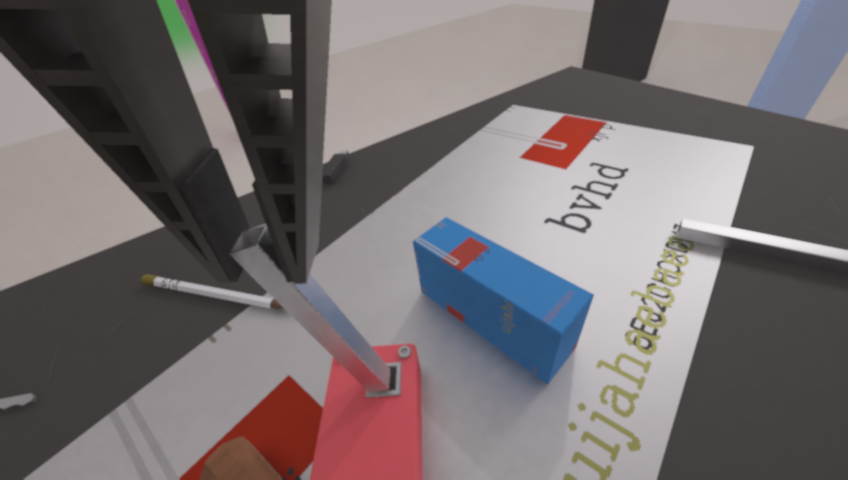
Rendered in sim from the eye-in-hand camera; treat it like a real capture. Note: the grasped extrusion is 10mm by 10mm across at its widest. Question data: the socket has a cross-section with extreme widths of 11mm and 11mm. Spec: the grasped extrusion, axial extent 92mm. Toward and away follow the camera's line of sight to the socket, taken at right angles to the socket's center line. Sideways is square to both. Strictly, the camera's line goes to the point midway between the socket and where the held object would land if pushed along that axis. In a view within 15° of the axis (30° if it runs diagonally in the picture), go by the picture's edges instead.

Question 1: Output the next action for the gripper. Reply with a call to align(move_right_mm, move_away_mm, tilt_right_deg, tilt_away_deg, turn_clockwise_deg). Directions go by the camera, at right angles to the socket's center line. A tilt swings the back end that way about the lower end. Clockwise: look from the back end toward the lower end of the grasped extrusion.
align(2.0, 0.6, 12, -6, -1)

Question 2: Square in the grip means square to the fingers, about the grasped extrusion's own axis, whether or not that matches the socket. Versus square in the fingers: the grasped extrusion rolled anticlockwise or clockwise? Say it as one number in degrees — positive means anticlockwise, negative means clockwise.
0

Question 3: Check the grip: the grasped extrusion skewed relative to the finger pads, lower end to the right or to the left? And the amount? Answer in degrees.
Right, 21 deg
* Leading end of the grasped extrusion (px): (379, 380)
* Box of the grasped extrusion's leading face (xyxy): [368, 368, 390, 392]
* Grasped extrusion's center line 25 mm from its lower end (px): (354, 352)
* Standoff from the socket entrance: 1.3 mm
